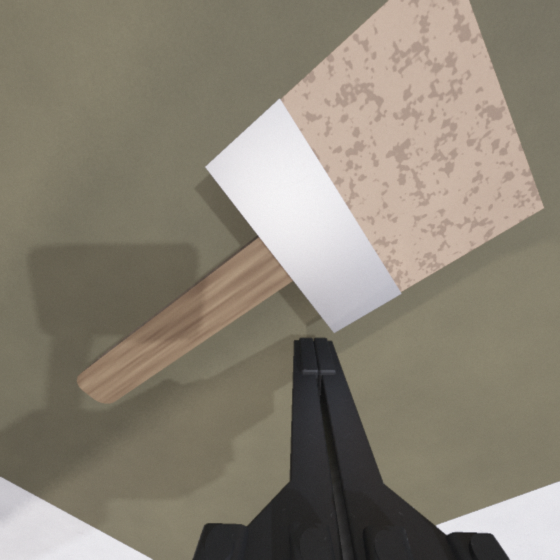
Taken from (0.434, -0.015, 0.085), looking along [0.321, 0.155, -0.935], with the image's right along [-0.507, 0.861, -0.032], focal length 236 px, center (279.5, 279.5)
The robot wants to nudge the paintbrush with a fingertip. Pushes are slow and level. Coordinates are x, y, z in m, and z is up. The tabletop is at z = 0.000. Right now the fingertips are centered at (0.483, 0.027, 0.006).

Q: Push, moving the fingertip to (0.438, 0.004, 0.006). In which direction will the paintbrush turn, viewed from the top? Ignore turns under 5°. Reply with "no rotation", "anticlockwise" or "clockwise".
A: anticlockwise

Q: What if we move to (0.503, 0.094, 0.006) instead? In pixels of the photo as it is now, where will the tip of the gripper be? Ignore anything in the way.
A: (406, 445)

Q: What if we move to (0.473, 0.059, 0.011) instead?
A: (395, 382)
